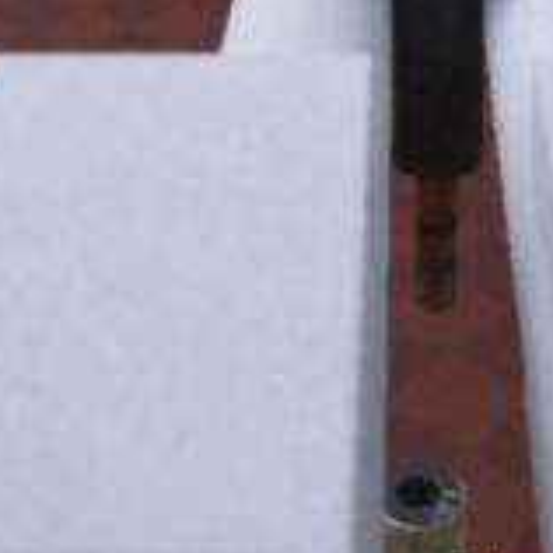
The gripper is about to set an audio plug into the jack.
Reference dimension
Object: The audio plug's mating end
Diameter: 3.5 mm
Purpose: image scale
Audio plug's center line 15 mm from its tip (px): x=436, y=146
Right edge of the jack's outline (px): x=440, y=493

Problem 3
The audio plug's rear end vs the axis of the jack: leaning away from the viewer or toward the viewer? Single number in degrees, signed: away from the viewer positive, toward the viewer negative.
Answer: 0.0
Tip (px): x=435, y=304
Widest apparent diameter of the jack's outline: 45 px
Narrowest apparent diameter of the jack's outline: 31 px

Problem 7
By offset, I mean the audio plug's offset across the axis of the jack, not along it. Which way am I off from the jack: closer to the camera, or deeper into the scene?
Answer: Deeper into the scene.

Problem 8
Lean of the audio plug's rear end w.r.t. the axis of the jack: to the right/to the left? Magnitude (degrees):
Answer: 0.0 degrees
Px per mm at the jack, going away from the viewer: 8.2
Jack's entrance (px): x=417, y=492
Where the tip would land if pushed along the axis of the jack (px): x=434, y=464
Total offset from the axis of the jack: 3.8 mm
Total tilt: 0.0 degrees
